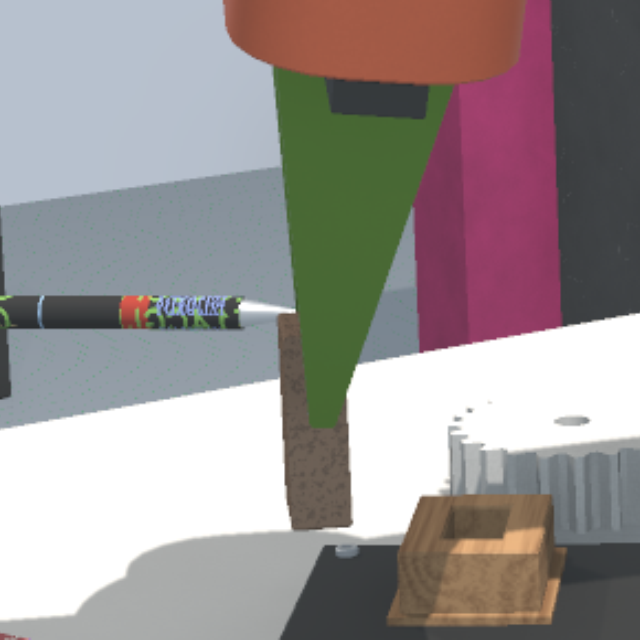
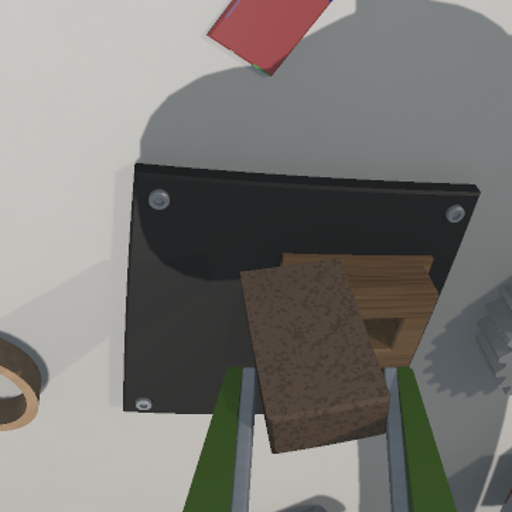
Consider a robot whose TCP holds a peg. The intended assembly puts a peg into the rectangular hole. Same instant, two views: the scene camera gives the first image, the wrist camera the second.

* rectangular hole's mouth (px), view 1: (477, 522)
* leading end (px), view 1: (318, 513)
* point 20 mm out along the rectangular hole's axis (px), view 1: (473, 413)
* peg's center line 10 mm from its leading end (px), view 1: (316, 457)
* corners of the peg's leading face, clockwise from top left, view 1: (289, 500), (341, 496), (349, 527), (295, 531)
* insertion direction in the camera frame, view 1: [0.04, 0.99, 0.13]
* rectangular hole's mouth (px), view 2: (359, 336)
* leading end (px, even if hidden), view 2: (290, 283)
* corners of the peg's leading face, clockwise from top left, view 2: (243, 271), (335, 258), (335, 293), (247, 306)
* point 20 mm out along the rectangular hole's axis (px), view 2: (383, 403)
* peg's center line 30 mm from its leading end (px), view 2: (325, 410)
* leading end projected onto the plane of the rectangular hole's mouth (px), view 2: (282, 252)
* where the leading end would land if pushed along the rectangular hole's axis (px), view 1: (321, 564)
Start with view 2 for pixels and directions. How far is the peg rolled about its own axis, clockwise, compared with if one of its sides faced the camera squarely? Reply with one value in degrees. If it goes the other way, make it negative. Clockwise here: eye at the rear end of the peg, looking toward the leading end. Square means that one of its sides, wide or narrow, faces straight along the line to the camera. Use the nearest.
+8
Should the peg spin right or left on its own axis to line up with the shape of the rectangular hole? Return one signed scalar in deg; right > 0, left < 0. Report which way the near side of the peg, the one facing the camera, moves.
+13
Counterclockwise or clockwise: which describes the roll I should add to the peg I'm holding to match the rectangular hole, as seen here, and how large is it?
Clockwise, 13°.
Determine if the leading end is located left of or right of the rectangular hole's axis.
left
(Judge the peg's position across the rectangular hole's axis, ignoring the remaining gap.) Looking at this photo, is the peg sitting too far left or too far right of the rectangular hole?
It's sitting too far left.
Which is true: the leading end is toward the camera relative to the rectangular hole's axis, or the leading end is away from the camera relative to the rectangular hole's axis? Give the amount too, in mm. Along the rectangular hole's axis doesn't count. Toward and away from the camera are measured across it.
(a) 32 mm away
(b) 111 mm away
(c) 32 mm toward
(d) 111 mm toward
c
